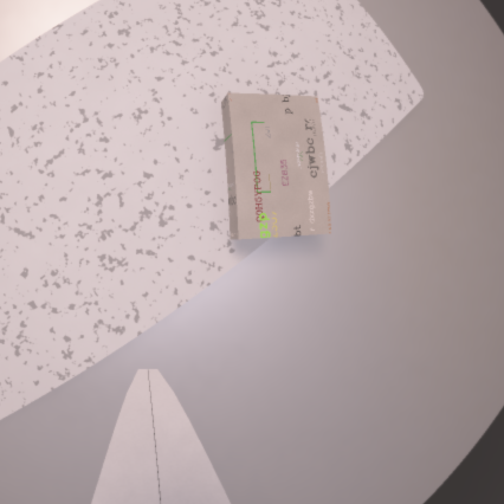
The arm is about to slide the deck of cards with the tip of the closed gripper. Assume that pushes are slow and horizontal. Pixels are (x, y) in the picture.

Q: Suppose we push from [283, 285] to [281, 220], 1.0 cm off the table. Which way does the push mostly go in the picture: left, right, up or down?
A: up

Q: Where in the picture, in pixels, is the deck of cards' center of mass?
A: [277, 165]

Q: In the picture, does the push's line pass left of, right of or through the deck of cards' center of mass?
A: Through it

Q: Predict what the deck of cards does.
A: It slides along with almost no turn.
